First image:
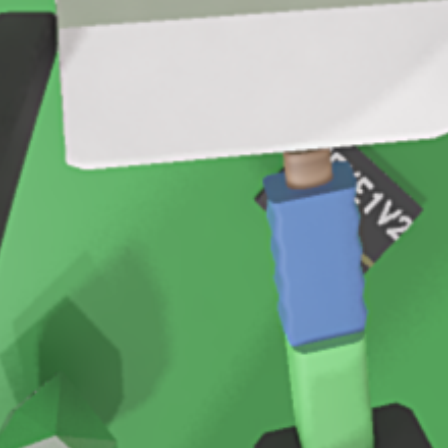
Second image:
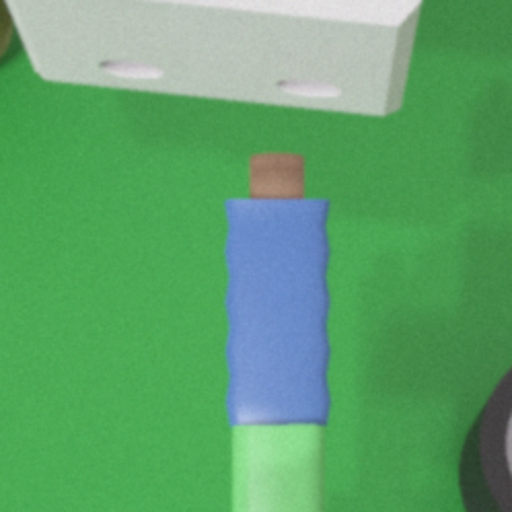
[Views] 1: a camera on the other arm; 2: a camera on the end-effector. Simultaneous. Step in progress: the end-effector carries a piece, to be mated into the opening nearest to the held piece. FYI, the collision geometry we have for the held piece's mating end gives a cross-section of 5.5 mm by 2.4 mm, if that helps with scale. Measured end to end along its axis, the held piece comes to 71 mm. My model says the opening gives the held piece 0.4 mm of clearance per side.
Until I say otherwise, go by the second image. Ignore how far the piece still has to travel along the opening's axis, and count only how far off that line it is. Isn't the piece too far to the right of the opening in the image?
No
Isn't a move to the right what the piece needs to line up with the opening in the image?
Yes
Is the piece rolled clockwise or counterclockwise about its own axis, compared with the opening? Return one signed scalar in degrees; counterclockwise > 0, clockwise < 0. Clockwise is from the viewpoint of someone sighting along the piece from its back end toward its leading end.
-1
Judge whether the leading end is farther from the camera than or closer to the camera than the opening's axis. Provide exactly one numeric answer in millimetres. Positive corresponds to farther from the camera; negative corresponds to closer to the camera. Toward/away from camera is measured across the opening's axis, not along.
-0.1
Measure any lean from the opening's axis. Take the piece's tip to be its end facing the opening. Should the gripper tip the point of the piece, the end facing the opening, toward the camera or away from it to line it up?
Away from it
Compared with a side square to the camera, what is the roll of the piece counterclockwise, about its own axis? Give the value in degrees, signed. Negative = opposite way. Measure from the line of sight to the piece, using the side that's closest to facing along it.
0
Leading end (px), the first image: (306, 147)
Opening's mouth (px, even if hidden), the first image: (327, 84)
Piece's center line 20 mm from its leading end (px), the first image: (319, 279)
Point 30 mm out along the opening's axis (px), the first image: (324, 310)
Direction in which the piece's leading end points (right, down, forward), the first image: [-0.10, -0.88, -0.46]
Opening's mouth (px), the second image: (308, 88)
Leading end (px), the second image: (277, 156)
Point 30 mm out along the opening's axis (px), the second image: (275, 373)
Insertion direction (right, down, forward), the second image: [0.11, -0.99, 0.12]
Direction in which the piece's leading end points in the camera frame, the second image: [-0.01, -1.00, -0.02]
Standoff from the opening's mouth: 7.6 mm
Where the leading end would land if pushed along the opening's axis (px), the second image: (285, 85)
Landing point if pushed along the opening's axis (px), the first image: (306, 86)
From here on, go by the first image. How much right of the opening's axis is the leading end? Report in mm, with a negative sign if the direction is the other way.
-2.3
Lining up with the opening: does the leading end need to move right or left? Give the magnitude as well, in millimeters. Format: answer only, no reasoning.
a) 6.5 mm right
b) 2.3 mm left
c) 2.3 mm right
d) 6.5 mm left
c
